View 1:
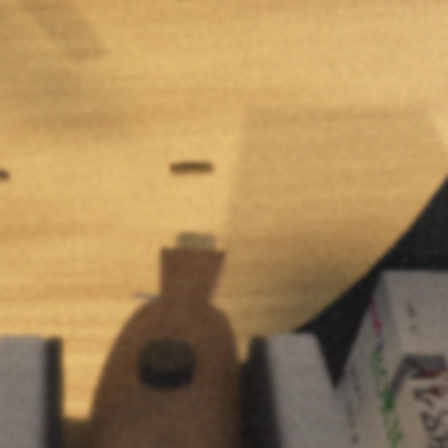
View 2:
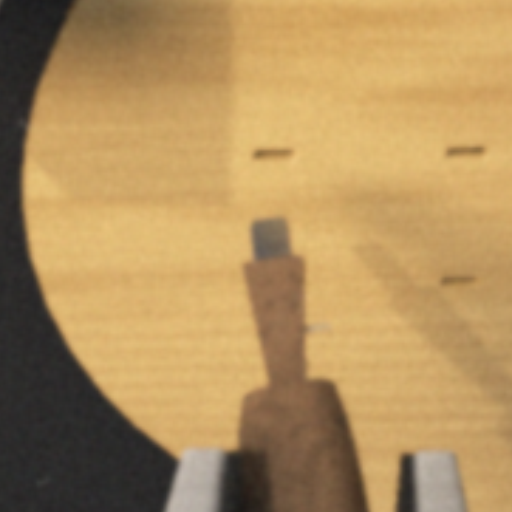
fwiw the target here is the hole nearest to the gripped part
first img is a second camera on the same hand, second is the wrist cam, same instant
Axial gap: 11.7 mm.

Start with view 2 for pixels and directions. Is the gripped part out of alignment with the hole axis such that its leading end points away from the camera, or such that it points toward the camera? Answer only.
toward
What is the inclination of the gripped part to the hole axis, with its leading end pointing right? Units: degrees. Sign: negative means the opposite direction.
-11
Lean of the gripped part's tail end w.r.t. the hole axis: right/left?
right
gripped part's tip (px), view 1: (196, 235)
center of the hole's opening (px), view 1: (190, 168)
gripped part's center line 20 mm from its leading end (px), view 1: (181, 326)
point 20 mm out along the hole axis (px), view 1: (202, 286)
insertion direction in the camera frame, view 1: [0.00, -0.80, 0.60]
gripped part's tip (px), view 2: (268, 219)
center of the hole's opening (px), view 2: (274, 156)
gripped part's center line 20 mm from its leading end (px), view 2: (287, 379)
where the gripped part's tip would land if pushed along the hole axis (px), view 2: (274, 155)
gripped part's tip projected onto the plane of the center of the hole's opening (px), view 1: (190, 169)
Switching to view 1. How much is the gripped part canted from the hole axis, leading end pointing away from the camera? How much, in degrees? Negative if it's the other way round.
18
